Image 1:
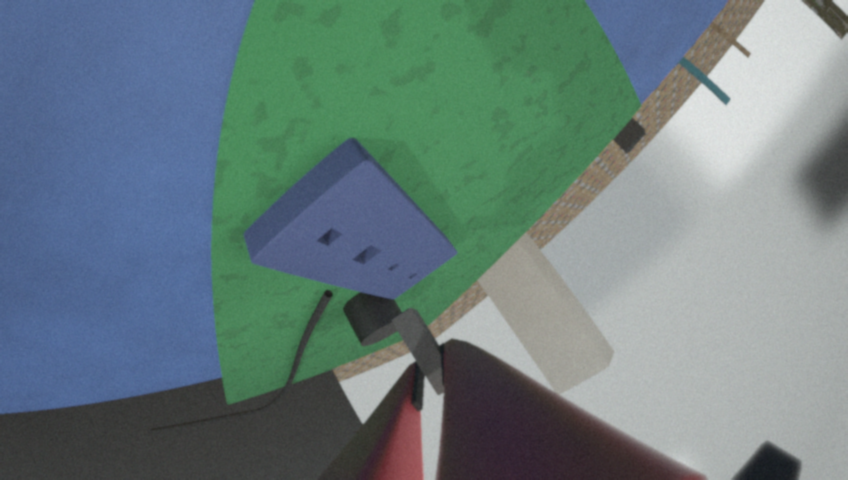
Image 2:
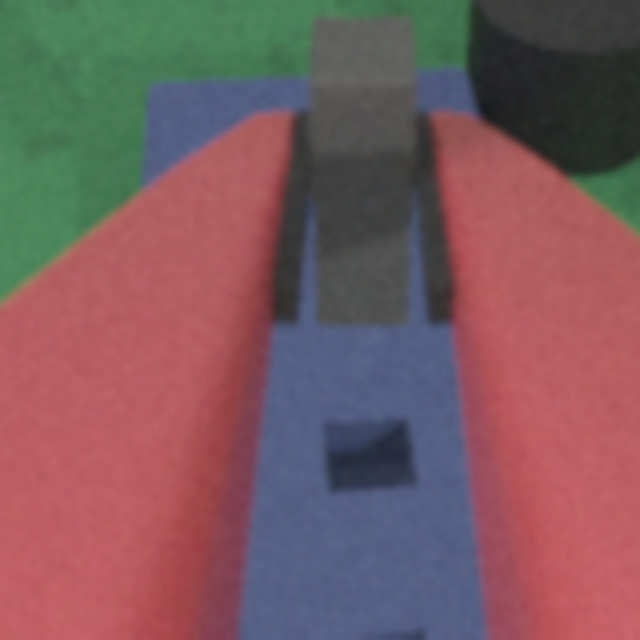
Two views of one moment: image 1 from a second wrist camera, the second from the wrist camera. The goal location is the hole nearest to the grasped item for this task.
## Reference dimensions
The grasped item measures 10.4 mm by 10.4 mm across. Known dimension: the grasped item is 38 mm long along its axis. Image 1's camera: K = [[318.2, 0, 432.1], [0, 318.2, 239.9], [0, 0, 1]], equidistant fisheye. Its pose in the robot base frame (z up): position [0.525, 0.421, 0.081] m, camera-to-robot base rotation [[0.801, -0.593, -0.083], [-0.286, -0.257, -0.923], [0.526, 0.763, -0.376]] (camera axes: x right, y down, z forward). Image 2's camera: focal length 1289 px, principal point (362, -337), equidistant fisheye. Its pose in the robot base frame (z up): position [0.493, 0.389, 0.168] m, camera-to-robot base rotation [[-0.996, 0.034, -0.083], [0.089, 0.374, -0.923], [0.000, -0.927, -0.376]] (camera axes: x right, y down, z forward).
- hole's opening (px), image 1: (367, 255)
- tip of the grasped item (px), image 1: (404, 314)
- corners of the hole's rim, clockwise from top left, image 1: (351, 259), (370, 244), (381, 250), (363, 264)
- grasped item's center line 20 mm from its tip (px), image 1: (427, 352)
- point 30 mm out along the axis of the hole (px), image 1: (397, 307)
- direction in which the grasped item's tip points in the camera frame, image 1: [-0.53, -0.76, 0.38]
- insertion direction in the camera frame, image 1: [-0.53, -0.76, 0.38]
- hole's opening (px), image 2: (369, 454)
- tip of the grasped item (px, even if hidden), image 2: (362, 295)
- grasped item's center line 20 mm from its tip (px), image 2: (362, 178)
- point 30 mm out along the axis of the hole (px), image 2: (369, 321)
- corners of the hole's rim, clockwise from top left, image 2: (322, 423), (408, 416), (418, 486), (328, 493)
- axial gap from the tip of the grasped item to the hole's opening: 34.1 mm
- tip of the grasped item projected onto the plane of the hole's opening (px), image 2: (362, 450)
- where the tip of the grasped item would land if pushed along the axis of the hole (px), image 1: (369, 254)
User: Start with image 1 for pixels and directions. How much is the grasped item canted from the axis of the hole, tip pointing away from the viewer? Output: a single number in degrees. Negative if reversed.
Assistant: 0.0
